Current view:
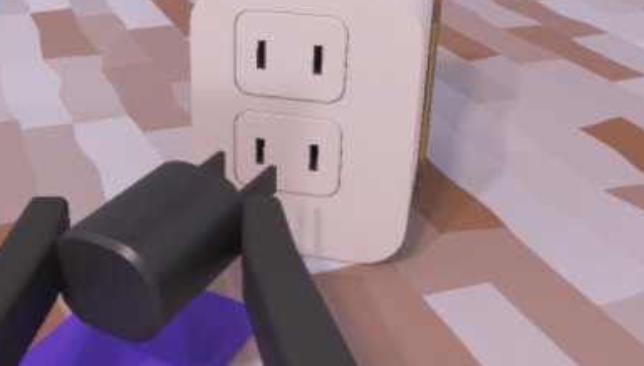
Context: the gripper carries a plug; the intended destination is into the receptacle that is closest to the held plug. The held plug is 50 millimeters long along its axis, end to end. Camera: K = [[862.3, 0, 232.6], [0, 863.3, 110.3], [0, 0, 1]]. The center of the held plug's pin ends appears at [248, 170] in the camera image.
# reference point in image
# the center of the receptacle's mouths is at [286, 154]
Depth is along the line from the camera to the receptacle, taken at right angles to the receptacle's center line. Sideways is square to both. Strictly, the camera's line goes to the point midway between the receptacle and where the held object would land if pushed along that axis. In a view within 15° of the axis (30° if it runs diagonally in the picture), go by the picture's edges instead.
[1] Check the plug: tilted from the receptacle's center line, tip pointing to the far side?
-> No
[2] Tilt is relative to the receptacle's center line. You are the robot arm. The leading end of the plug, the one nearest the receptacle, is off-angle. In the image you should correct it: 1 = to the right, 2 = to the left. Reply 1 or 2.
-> 2
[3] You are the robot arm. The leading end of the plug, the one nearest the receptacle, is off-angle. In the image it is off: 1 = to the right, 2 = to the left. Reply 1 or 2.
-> 1
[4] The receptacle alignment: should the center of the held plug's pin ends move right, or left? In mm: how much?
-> 6 mm right
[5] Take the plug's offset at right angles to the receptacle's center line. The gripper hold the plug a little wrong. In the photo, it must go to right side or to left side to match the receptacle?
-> Right side
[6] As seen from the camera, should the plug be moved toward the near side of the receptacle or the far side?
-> far
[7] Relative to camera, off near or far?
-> Near
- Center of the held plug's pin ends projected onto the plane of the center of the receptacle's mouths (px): [265, 138]
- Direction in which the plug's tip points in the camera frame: [0.52, -0.36, 0.78]
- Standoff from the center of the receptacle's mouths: 16 mm
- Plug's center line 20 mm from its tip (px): [197, 211]
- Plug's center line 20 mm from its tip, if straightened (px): [222, 217]
